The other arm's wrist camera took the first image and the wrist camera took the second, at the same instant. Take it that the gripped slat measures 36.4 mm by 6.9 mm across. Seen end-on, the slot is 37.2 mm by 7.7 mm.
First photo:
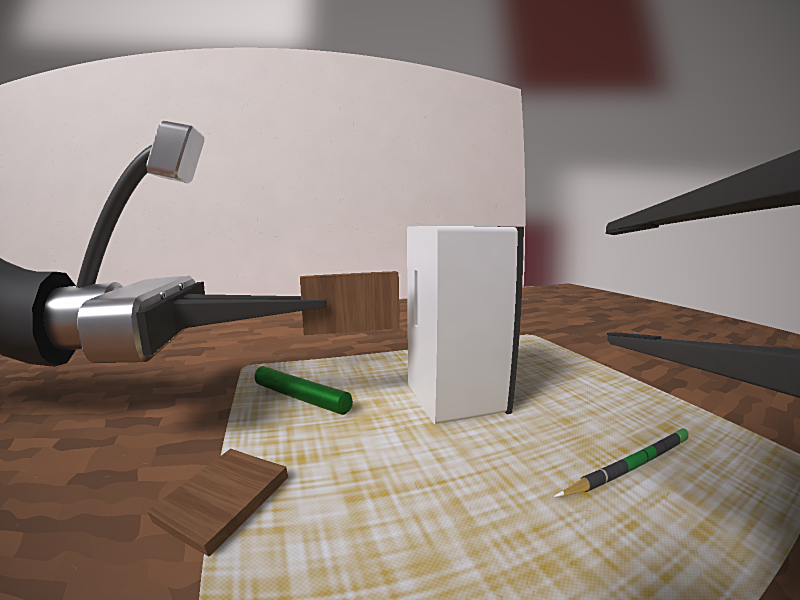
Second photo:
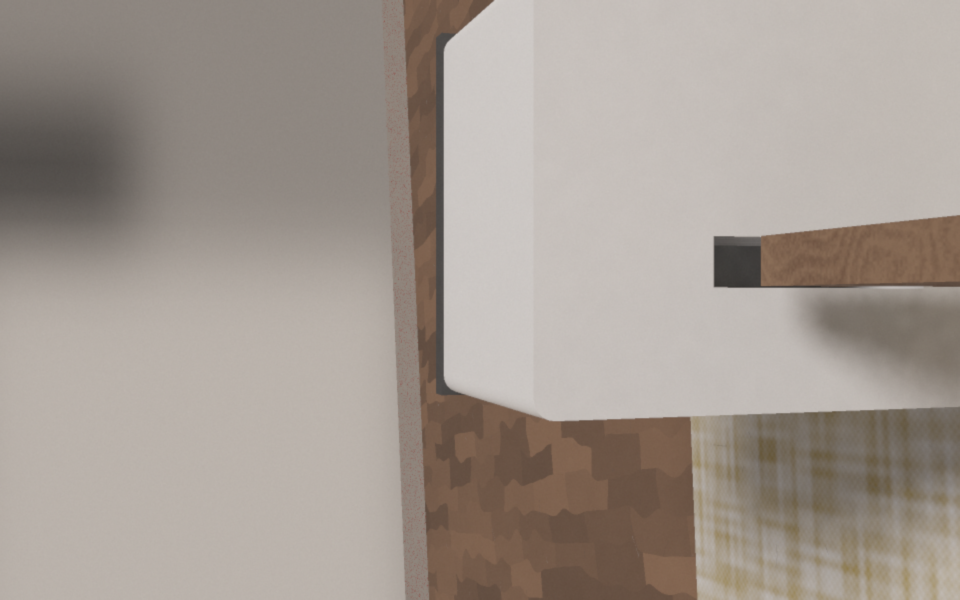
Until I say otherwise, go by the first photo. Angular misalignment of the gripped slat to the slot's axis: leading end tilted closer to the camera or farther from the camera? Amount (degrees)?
0.1° closer
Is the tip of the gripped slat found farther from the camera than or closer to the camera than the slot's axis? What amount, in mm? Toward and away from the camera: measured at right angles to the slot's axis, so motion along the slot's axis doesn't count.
0.3 mm farther
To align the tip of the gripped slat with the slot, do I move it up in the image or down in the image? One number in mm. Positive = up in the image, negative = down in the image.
0.0
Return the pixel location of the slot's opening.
(416, 298)
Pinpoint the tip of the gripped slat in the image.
(398, 299)
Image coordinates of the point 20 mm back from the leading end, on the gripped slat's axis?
(367, 301)
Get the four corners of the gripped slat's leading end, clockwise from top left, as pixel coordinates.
(396, 271), (398, 272), (399, 328), (397, 325)
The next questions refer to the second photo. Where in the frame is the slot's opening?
(821, 263)
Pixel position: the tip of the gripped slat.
(872, 262)
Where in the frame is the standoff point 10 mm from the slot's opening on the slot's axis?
(863, 260)
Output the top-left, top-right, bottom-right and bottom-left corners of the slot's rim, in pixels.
(713, 235), (923, 239), (923, 288), (713, 287)
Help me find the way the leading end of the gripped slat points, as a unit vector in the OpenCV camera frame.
[-0.30, 0.00, 0.95]
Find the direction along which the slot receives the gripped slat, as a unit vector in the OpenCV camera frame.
[-0.29, 0.00, 0.96]
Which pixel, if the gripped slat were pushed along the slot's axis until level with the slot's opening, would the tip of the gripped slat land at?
(822, 264)
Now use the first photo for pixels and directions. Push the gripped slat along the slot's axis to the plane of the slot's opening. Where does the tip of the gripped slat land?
(415, 298)
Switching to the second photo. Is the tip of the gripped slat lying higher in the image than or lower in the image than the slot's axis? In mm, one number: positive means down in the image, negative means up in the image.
0.3
